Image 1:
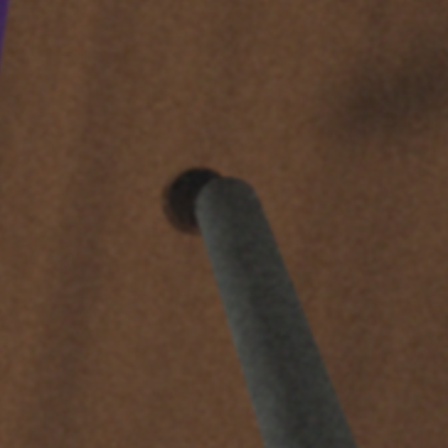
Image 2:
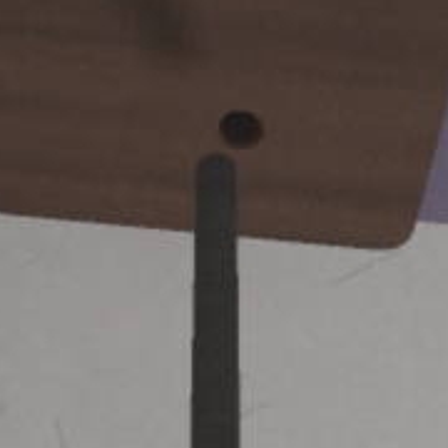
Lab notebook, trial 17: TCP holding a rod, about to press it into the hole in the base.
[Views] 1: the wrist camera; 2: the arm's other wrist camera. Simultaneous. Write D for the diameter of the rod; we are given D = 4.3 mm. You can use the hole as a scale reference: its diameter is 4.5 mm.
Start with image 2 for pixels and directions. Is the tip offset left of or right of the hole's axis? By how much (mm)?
Left, 2.4 mm

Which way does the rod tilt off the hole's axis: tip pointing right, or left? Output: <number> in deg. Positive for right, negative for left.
0

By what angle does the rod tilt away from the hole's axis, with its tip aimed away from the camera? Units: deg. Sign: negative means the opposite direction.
3

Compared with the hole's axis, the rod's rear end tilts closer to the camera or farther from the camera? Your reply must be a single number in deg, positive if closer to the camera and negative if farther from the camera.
3

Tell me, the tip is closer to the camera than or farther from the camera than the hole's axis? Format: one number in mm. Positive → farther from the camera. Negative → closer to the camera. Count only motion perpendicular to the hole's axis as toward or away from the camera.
-1.2

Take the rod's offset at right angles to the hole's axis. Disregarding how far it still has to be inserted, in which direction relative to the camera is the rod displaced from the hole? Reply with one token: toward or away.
toward
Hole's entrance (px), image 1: (200, 199)
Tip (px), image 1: (227, 207)
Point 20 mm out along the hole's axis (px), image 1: (217, 303)
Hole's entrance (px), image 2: (239, 129)
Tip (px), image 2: (216, 169)
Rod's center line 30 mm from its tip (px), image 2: (215, 365)
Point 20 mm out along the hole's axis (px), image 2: (239, 250)
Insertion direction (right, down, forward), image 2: [-0.03, -0.68, 0.73]
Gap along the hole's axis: 8.6 mm
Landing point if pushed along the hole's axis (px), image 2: (217, 120)
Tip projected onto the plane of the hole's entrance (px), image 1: (219, 167)

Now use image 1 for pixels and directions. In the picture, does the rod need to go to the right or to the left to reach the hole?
It needs to go to the left.

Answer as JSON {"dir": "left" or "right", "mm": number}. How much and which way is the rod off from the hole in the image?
{"dir": "right", "mm": 1.8}
